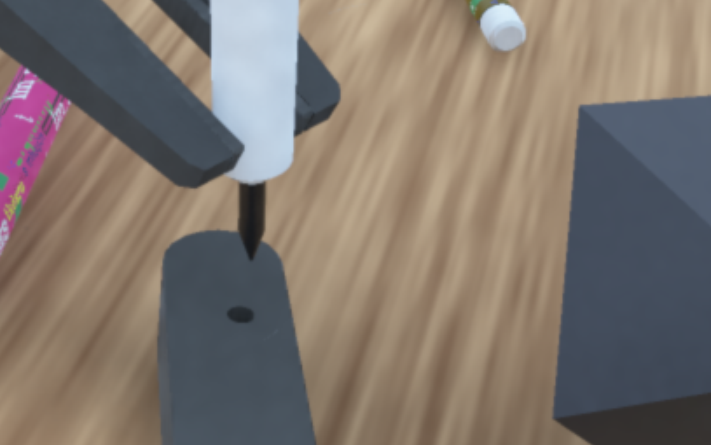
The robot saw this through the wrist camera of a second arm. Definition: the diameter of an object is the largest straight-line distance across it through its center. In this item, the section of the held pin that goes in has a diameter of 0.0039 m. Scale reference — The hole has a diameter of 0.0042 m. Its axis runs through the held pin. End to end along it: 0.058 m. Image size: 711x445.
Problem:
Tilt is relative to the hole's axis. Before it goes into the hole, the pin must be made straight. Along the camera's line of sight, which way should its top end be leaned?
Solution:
Away from the camera
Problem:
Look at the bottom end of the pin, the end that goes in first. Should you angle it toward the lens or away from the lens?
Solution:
toward
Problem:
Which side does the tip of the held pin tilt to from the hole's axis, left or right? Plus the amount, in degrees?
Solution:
Right, 4°
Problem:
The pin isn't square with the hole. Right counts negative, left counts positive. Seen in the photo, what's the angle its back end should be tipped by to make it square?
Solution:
-4°
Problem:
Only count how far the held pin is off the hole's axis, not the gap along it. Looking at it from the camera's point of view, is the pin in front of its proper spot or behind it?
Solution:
front
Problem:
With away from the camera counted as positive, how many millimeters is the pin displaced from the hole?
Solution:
-0.9 mm
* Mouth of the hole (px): (240, 314)
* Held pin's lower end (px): (251, 259)
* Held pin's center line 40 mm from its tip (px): (254, 22)
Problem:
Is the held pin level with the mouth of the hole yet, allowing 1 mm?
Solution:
No
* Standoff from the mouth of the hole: 11.2 mm
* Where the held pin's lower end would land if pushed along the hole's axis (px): (244, 318)
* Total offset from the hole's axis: 1.1 mm
